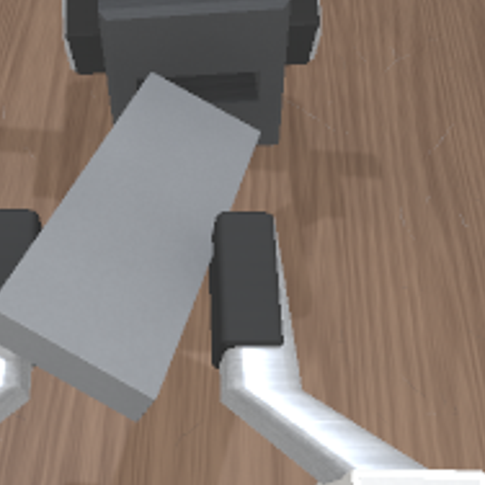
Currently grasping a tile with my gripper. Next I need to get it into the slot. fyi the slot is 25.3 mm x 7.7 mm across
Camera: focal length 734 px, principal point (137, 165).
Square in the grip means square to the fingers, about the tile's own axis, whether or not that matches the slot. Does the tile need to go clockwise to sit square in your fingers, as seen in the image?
No

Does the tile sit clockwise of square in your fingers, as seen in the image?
Yes

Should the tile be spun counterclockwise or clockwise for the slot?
Counterclockwise

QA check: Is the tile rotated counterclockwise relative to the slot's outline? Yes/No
No

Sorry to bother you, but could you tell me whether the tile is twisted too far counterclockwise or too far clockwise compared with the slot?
Clockwise

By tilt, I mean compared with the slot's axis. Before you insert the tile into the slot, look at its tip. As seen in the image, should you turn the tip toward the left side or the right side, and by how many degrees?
The left side, 18 degrees

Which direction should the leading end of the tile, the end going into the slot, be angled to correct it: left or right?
left

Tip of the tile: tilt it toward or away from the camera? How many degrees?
Toward, 11°

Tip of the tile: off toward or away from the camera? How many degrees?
Away, 11°

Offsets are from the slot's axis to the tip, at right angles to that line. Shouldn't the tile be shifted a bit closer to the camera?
Yes
